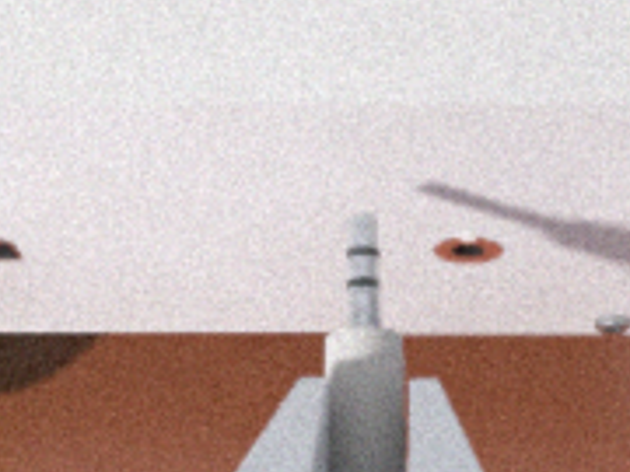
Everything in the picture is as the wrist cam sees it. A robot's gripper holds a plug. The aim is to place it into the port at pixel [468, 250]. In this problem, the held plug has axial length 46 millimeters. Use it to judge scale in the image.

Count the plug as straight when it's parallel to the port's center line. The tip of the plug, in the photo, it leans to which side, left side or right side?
left
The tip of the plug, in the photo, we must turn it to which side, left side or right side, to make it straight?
right
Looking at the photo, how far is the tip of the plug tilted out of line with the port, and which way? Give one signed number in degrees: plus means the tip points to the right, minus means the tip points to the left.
-3°
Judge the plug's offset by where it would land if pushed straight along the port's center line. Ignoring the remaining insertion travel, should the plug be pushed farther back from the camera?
Yes.
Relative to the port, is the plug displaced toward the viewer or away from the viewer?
Toward the viewer
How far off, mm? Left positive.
12.4 mm
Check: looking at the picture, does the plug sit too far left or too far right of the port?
Too far left
